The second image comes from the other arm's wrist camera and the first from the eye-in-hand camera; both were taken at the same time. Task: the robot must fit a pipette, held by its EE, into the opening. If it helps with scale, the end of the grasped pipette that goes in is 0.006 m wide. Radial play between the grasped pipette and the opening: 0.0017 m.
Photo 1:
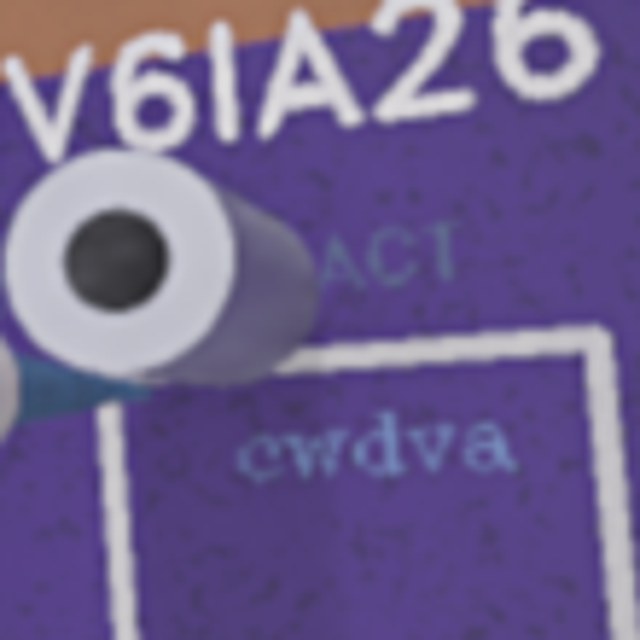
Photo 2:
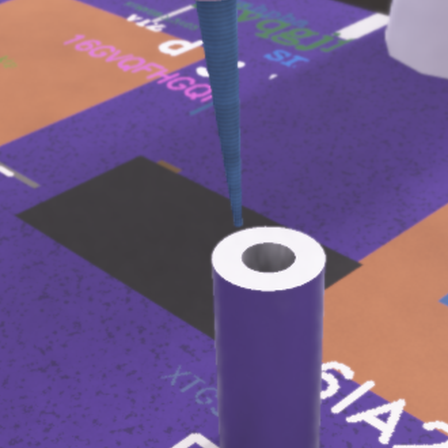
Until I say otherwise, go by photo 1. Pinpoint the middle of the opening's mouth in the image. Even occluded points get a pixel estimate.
(115, 260)
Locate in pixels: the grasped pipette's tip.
(144, 390)
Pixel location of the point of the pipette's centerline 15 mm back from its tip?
(78, 390)
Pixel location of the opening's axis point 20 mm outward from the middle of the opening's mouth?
(51, 239)
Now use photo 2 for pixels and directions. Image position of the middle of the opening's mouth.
(268, 257)
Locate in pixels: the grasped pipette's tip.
(238, 224)
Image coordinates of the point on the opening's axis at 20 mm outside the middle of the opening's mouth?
(267, 156)
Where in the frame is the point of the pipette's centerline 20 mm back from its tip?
(226, 108)
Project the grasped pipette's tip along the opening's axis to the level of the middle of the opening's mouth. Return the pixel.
(239, 299)
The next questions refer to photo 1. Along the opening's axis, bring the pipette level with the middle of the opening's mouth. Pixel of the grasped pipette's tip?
(184, 394)
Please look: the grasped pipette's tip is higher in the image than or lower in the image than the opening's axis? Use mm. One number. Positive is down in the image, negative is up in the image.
11.9
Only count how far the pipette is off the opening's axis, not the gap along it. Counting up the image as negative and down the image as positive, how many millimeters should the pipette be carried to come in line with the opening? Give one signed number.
-11.9 mm
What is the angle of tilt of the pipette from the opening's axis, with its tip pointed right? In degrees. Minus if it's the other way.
4.3
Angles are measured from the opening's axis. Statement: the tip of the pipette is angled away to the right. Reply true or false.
true
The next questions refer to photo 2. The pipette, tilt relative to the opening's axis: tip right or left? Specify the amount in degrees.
3.8 degrees right
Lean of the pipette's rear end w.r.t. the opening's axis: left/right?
Left
